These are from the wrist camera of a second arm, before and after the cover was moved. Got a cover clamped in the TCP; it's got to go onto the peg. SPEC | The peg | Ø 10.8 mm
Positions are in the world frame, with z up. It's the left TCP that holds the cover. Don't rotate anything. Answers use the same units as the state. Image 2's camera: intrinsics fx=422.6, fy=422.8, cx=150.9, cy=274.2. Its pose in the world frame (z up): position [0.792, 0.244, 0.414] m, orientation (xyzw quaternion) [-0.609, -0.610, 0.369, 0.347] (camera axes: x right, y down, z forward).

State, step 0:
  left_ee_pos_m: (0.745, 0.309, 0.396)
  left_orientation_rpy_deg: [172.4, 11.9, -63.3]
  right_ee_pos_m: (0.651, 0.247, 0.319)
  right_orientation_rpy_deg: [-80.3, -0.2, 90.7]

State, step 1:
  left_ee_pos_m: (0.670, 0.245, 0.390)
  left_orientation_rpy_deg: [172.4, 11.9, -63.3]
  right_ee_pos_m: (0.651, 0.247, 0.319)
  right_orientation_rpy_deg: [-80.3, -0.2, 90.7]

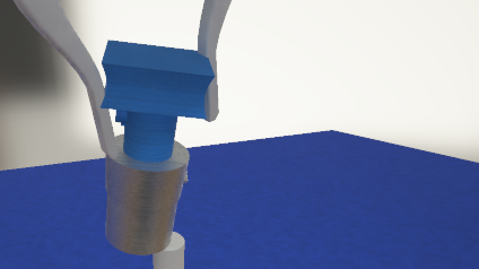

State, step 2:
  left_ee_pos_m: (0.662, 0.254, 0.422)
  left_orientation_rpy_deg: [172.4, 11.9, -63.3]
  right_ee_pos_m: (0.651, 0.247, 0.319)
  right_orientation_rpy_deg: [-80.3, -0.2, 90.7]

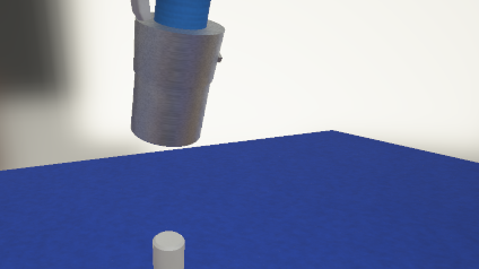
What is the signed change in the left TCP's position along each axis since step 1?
(-0.008, 0.009, 0.032)

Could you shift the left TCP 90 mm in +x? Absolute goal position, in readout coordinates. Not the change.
(0.752, 0.254, 0.422)
